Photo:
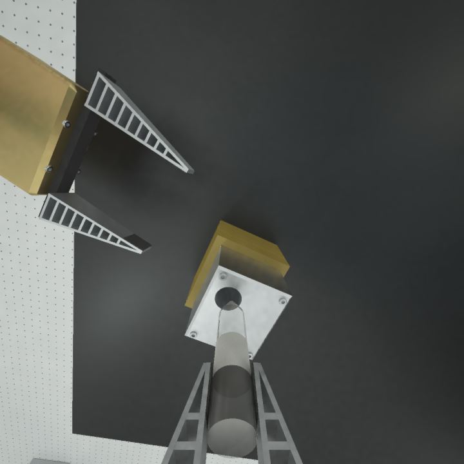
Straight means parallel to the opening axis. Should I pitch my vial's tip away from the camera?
No.

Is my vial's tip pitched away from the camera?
Yes.

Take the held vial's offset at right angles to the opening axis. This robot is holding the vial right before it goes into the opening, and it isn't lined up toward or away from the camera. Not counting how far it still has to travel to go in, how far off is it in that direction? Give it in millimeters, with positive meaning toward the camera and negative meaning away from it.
-2.0 mm

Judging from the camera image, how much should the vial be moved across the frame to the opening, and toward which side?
2.3 mm toward the left

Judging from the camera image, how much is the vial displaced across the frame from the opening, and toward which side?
2.3 mm toward the right
